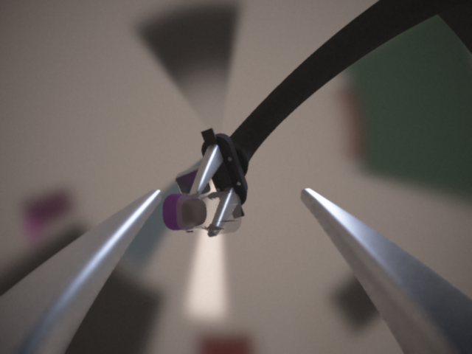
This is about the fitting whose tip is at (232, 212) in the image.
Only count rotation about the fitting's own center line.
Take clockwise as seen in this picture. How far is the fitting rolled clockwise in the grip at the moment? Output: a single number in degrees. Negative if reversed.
28

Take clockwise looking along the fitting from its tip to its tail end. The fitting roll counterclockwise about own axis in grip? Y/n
No

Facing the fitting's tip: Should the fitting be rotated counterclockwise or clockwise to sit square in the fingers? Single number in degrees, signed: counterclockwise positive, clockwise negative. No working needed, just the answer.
28
